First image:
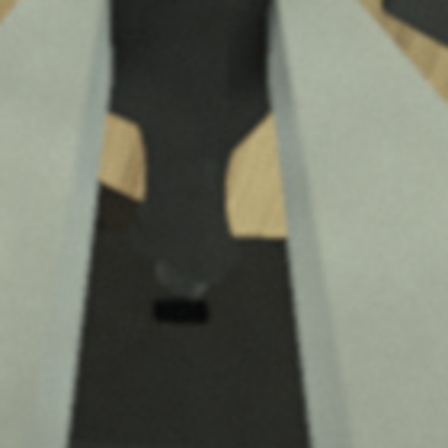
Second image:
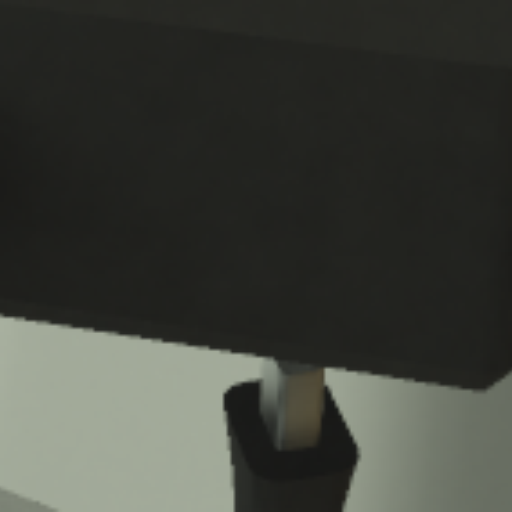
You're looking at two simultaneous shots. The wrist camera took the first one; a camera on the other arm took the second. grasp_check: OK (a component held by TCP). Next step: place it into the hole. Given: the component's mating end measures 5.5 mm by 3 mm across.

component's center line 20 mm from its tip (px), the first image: [187, 132]
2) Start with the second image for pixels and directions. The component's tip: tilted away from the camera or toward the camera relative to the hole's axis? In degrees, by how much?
toward, 2°
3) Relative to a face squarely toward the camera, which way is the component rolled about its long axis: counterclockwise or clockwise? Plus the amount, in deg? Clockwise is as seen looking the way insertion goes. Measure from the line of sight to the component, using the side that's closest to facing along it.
clockwise, 15°
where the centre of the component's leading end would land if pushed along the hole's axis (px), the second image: [299, 258]
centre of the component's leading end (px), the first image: [181, 282]
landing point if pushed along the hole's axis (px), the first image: [181, 326]
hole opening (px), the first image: [181, 309]
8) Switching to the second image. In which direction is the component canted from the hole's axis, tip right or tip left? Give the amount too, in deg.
0°
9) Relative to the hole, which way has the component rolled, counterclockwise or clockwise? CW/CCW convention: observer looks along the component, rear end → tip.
clockwise
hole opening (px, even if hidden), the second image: [335, 264]
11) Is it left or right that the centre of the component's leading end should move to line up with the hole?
right
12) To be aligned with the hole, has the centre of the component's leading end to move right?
yes
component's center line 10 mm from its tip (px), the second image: [285, 499]
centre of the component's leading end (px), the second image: [293, 351]
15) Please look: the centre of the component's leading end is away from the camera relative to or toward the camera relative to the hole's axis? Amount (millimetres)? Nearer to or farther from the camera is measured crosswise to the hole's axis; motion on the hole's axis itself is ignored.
away, 0.8 mm
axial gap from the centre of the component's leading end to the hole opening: 6.2 mm
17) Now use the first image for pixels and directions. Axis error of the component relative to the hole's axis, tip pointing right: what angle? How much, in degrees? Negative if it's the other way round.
-2
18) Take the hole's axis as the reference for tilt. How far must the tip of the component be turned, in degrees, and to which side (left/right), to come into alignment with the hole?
2 degrees, right
